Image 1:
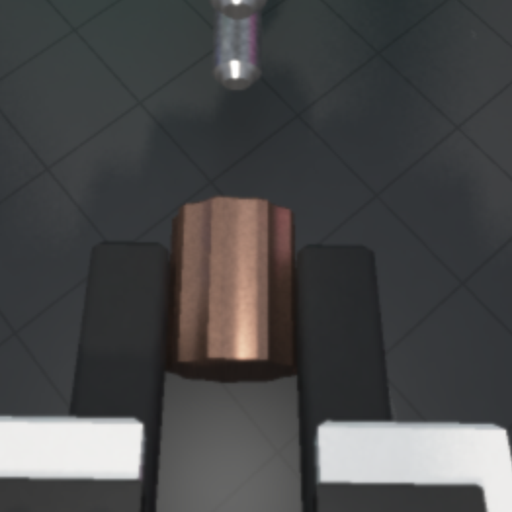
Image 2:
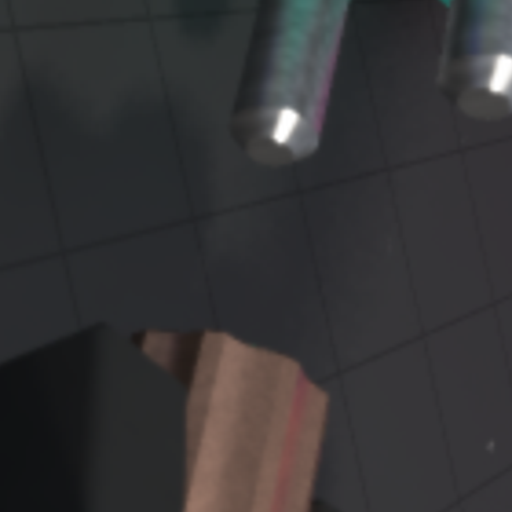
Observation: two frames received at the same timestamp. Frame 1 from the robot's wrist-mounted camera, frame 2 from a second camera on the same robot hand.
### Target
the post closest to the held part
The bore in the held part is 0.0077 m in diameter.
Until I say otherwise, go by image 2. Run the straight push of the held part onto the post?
Yes. It's lined up and straight, so push it straight on.
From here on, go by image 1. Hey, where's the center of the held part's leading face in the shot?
(234, 217)
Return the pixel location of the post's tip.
(236, 83)
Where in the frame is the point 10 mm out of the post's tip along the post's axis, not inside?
(235, 145)
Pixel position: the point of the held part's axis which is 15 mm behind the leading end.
(232, 326)
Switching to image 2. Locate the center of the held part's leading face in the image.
(216, 383)
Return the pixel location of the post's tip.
(269, 151)
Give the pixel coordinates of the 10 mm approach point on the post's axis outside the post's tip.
(245, 256)
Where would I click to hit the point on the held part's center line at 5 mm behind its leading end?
(202, 444)
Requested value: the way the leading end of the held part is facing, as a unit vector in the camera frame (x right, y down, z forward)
[0.21, -0.83, 0.52]
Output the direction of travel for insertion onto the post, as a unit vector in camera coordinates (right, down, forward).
[0.21, -0.83, 0.52]
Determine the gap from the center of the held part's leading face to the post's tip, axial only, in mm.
21.0
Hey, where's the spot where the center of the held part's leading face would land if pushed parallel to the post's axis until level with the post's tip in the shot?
(269, 151)
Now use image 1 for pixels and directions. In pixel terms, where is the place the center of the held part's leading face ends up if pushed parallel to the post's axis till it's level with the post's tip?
(236, 83)
